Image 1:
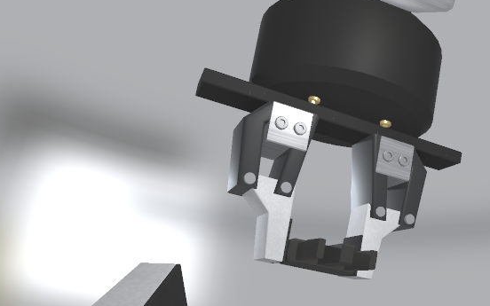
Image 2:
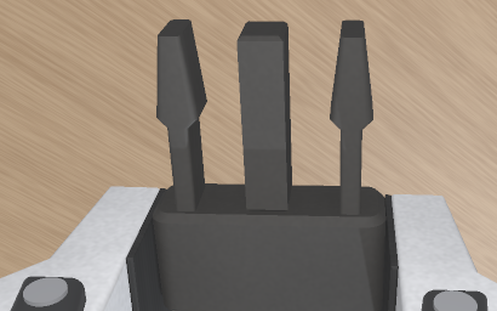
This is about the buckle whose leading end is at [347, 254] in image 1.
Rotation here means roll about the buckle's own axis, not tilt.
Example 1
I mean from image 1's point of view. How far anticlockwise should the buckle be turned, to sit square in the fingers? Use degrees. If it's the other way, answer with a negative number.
0.4
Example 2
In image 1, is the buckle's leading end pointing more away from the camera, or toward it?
toward
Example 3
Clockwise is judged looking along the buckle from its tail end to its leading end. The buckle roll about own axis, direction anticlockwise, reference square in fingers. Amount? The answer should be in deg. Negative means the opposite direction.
0.4
